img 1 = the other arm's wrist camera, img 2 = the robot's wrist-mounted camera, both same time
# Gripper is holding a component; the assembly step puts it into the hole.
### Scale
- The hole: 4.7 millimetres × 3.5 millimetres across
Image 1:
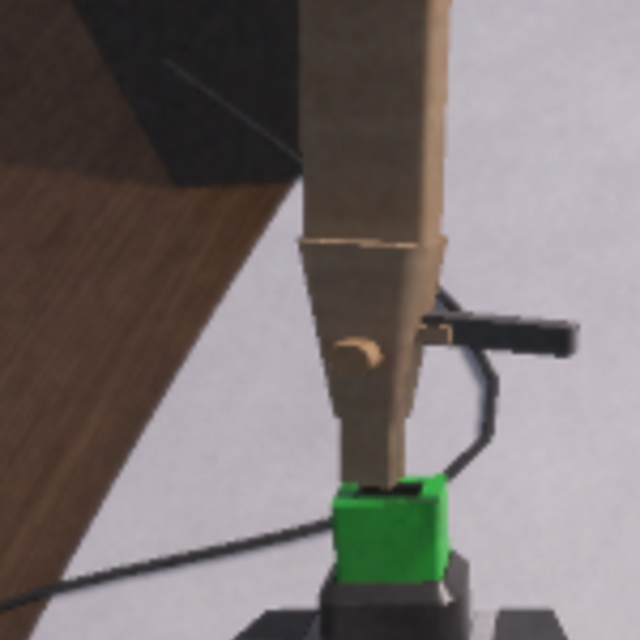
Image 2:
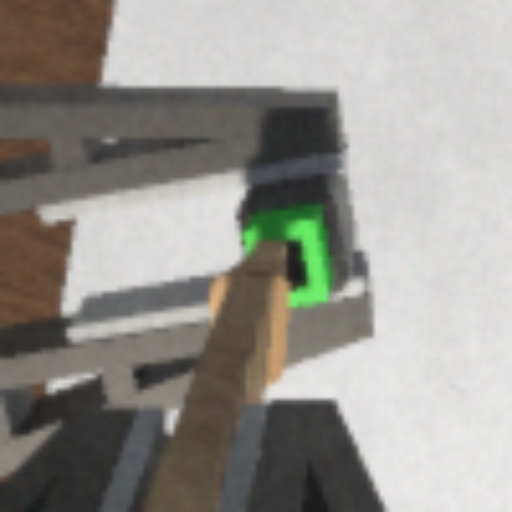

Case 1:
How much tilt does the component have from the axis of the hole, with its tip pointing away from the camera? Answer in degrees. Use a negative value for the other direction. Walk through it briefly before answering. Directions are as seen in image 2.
Tip at [269, 261]
50 mm back along its center line: [198, 501]
If it were straight, that would be at [194, 468]
The difference has a component of 30.2 px further from the camera
At about 14.08 px/mm, that's 30.2 / 14.08 = 2.1 mm
Its back end leans asin(2.1 / 50) = 2° that way, so its tip points nearer to the camera
So: -2
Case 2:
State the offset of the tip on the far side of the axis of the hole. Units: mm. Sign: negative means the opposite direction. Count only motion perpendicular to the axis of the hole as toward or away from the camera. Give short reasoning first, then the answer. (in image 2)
Image 2: tip at [269, 261], hole at [286, 265]
Image 1: tip at [373, 480], hole at [389, 489]
Let g be the gap along the axis, d the offset away from image 2's camera, and s the offset to the right in image 2
s ≈ -1.6 mm
In image 2 it looks 0.1 mm out along the axis: 0.28 g + 0.96 d + 0.02 s = 0.1
In image 1 it looks 0.8 mm out along the axis: 0.95 g - 0.19 d + 0.25 s = 0.8
Solving: g = 1.2 mm, d = -0.2 mm
So: -0.2
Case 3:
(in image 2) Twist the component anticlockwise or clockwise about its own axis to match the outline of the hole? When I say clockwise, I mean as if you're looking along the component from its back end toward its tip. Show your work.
Across its tip, its midline runs from [254, 259] to [285, 262]
Matched to the hole, that would run from [254, 263] to [285, 258]
So it's rolled about 15° clockwise
So: anticlockwise
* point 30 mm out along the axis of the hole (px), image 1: [372, 82]
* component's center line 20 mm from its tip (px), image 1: [372, 209]
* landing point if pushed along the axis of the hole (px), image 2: [270, 257]
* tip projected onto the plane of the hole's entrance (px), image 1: [373, 495]
